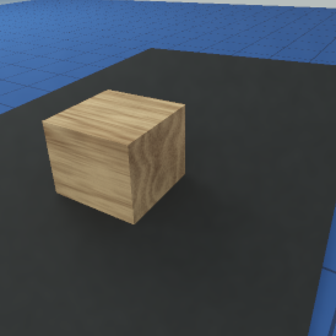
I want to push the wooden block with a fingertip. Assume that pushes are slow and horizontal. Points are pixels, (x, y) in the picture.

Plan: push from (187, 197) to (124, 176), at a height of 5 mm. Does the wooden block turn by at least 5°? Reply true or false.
false
